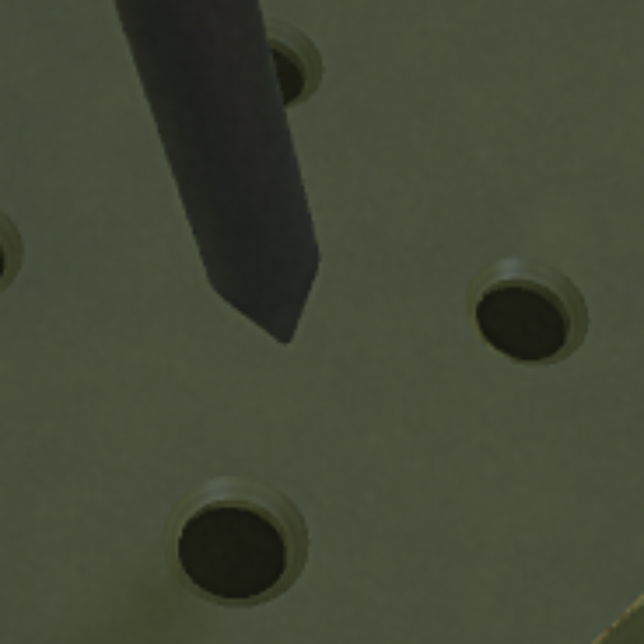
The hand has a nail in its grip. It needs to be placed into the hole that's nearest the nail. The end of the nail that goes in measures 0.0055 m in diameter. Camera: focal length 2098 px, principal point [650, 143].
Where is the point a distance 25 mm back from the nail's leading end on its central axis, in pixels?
[207, 70]
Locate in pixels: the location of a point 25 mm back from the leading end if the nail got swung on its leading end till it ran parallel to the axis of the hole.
[378, 32]
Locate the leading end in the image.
[285, 337]
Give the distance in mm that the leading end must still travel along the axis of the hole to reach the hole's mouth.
10.9 mm
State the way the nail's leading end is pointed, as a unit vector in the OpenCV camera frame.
[-0.02, 0.53, 0.85]
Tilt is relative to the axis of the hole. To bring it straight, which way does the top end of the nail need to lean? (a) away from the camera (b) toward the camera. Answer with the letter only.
a
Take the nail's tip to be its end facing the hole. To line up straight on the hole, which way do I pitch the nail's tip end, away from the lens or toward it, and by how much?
Toward the lens, 9°
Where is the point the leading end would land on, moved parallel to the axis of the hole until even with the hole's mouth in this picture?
[253, 439]
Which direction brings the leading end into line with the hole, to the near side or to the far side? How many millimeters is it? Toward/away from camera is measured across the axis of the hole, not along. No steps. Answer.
Near side, 6.3 mm
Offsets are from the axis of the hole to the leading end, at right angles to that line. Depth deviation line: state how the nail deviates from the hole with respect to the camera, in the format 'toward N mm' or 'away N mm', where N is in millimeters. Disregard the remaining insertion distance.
away 6.3 mm
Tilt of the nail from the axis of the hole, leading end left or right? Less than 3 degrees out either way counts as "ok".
Right
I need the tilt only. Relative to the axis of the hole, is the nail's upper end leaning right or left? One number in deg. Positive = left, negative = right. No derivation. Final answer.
15
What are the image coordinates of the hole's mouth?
[236, 540]
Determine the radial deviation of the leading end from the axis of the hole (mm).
6.4 mm
